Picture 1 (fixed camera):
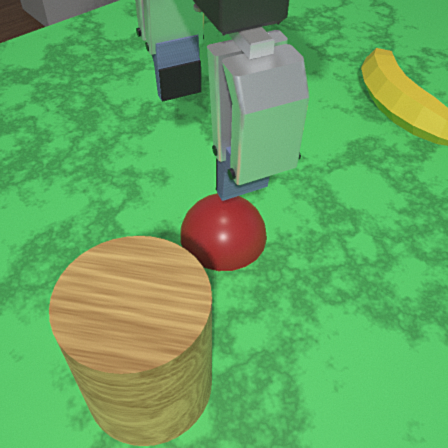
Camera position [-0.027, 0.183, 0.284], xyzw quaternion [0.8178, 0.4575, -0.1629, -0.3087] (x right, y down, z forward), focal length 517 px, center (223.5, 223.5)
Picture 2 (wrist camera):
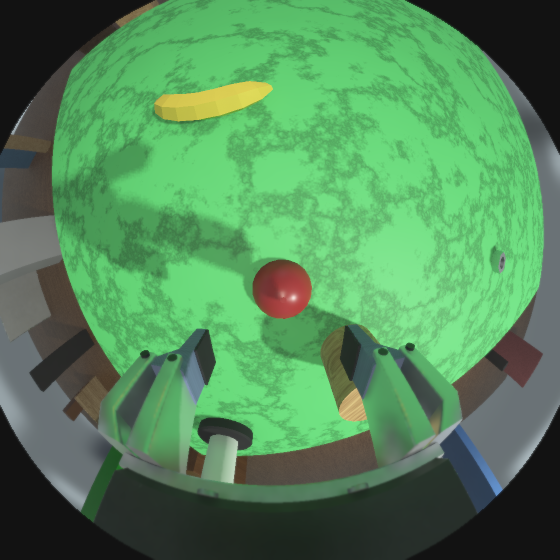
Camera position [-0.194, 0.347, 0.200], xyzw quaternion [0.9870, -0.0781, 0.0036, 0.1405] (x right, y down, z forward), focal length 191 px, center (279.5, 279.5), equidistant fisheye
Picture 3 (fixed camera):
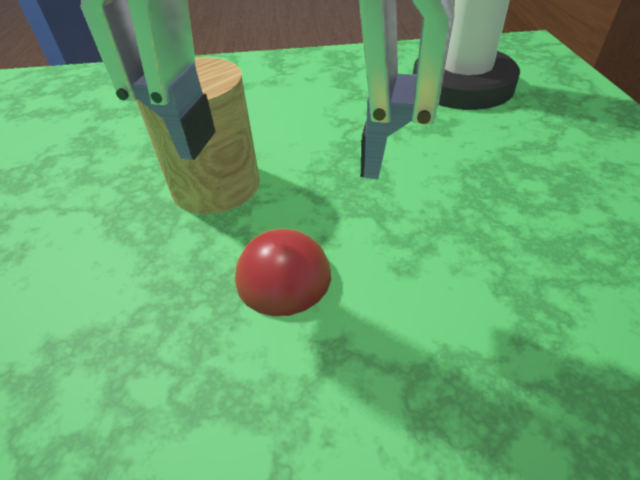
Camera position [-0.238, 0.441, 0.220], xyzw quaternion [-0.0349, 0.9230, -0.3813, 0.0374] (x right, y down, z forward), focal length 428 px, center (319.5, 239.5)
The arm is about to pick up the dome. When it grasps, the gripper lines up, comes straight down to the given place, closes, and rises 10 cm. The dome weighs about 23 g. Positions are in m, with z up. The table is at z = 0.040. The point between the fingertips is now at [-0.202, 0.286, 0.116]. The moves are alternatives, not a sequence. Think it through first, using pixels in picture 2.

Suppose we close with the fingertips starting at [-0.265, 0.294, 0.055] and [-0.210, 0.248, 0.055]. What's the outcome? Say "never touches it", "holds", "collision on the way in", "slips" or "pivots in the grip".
Open fingertips: [202, 304] and [274, 341]
Their height above the table: 0.015 m
Way in: clear.
Between the pads: nothing. They close 0.010 m to the side of it.
Answer: never touches it

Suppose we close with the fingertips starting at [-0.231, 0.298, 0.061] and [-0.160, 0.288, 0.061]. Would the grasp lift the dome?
Open fingertips: [237, 297] and [328, 295]
Their height above the table: 0.021 m
Way in: clear.
The fingers overlap it by 0.005 m from their tips.
They meet a corner or a slope.
That's too steep for friction to hold.
Answer: No
